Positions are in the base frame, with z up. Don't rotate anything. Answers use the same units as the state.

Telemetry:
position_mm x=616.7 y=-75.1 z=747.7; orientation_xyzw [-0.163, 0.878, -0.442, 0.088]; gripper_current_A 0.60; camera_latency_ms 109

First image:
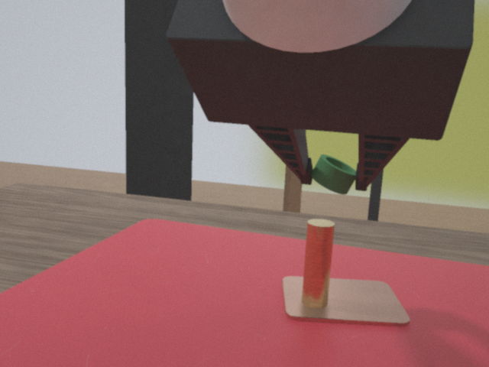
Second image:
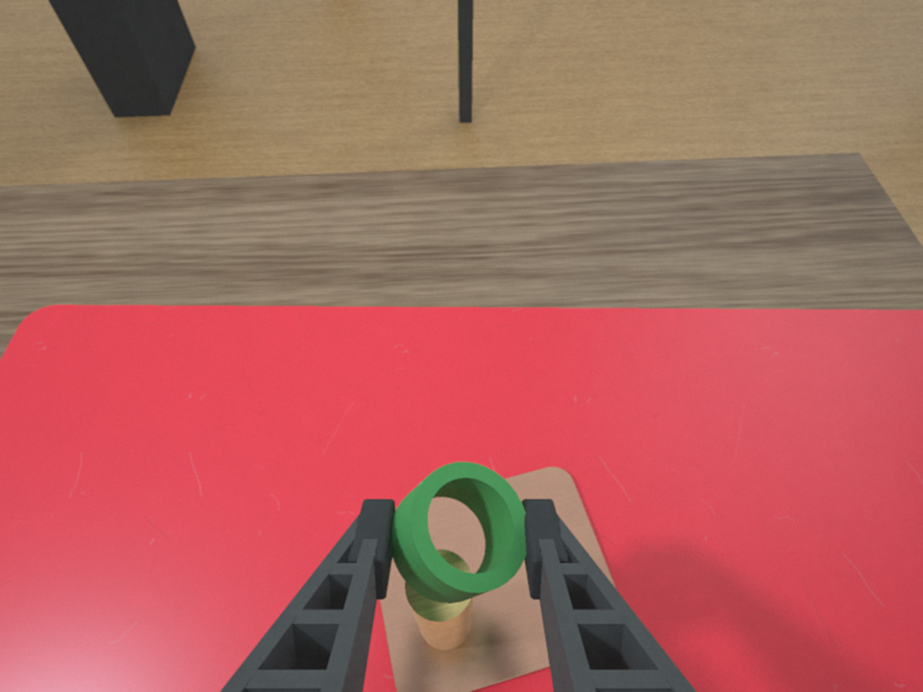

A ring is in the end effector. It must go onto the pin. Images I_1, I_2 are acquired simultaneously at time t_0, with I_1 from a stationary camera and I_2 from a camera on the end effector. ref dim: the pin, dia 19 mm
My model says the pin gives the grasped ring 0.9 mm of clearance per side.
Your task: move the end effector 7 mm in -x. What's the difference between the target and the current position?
x=-7.0 y=0.0 z=0.0
